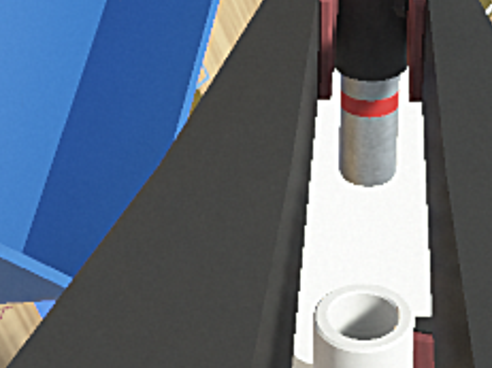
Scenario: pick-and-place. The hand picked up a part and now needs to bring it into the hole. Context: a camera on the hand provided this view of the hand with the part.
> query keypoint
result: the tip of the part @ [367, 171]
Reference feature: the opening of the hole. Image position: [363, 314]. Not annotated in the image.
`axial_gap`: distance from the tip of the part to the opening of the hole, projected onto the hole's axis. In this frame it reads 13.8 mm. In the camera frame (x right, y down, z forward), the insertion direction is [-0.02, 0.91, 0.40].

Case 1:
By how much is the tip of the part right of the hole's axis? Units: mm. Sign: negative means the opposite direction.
0.0
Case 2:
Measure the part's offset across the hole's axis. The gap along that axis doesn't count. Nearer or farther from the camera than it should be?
farther
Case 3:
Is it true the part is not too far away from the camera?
No
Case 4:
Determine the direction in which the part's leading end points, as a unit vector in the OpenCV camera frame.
[-0.02, 0.91, 0.40]
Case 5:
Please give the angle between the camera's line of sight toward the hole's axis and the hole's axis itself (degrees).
49.4
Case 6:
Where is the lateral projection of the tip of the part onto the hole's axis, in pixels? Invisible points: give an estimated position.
[365, 230]
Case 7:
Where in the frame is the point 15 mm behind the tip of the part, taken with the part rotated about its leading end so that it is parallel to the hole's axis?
[369, 78]
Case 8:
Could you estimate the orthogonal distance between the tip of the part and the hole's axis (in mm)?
13.9
